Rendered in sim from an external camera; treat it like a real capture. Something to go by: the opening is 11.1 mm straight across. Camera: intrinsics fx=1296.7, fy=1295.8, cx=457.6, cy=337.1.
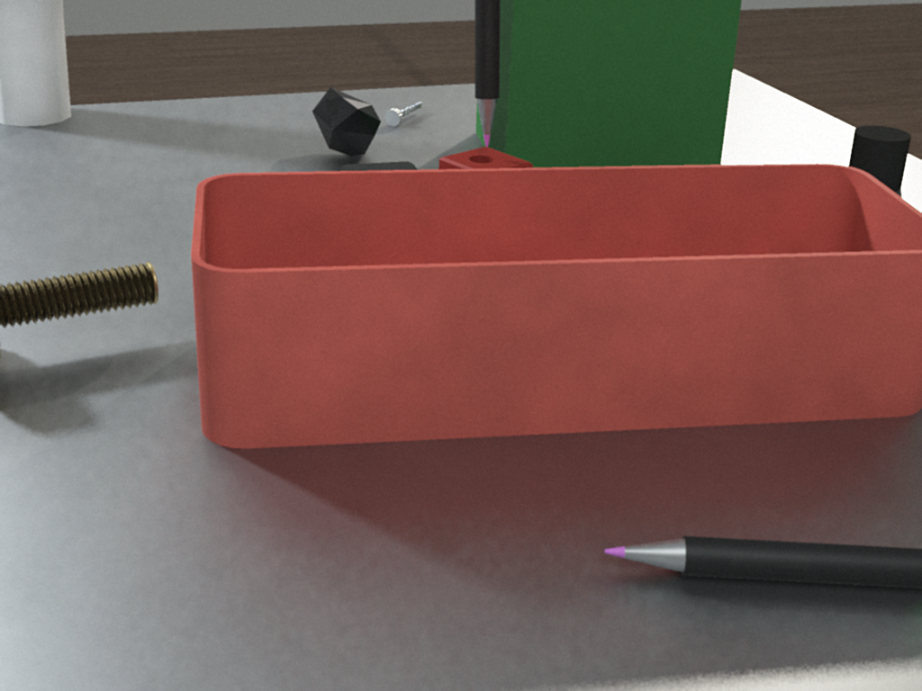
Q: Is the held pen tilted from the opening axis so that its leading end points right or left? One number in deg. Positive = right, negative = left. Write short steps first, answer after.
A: Leading end at (486, 146)
50 mm back along its center line: (487, 29)
If it were straight, that would be at (491, 31)
The difference has a component of 4.5 px left
At about 2.36 px/mm, that's 4.5 / 2.36 = 1.9 mm
Its back end leans asin(1.9 / 50) = 2° that way, so its leading end points right
=> +2

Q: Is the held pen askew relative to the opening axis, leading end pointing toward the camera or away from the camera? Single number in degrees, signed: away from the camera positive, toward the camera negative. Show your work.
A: If it were straight, the held pen would be seen about 73° from end-on
It's seen about 79° from end-on
Its back end leans 79 - 73 = 6° away from the camera, so its leading end points toward the camera
=> -6

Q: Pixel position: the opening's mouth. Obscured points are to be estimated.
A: (481, 159)

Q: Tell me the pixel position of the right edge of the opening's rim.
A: (494, 159)

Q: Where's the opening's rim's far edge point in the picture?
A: (481, 155)

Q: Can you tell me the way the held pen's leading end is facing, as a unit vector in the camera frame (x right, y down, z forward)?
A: [0.00, 0.94, 0.33]

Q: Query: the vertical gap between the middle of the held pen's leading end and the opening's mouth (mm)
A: 5.3 mm

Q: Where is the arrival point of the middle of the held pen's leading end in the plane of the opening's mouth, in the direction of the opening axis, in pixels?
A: (486, 158)
